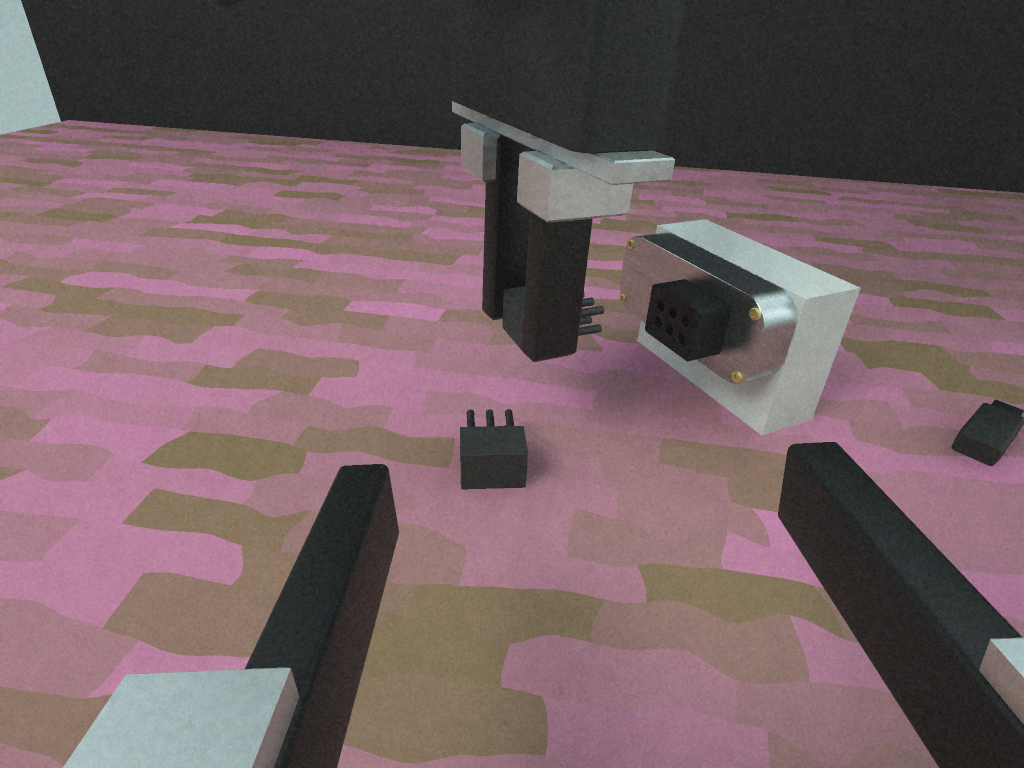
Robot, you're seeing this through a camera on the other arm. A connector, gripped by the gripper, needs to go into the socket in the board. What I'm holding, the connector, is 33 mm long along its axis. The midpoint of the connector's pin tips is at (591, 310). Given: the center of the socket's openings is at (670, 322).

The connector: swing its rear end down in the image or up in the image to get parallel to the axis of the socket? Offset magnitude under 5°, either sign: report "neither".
neither
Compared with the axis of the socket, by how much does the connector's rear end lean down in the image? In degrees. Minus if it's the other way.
-1
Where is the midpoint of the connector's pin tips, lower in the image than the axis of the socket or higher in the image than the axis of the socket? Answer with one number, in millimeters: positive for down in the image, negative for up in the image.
-10.7
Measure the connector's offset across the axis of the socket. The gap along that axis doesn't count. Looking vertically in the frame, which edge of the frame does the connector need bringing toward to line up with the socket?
The bottom edge
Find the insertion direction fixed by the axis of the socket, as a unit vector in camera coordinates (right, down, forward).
[0.90, -0.20, 0.38]
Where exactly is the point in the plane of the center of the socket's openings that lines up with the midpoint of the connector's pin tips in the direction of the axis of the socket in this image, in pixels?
(662, 297)
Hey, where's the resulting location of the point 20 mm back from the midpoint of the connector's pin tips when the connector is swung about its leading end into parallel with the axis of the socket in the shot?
(547, 318)
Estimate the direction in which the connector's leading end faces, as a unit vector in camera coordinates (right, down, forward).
[0.92, -0.18, 0.34]
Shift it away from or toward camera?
Toward
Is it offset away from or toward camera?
Away
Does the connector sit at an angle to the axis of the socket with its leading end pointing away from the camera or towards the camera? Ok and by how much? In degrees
3° towards
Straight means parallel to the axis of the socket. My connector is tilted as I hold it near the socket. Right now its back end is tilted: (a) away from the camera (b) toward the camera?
a
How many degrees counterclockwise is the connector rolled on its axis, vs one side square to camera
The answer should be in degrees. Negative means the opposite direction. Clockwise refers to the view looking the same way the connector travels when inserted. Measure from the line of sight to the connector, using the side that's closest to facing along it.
-29
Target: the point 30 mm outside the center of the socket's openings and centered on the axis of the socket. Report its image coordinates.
(610, 334)
